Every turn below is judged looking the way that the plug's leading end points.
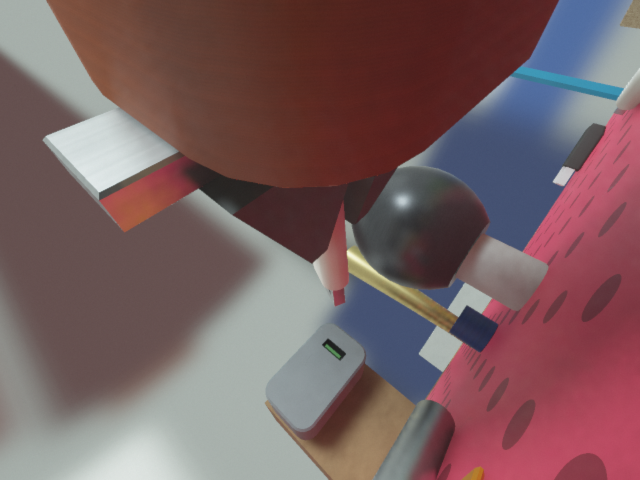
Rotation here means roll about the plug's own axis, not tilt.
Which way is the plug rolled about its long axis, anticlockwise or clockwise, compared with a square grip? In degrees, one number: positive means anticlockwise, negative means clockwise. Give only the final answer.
-26
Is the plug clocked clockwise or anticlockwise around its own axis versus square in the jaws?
Clockwise
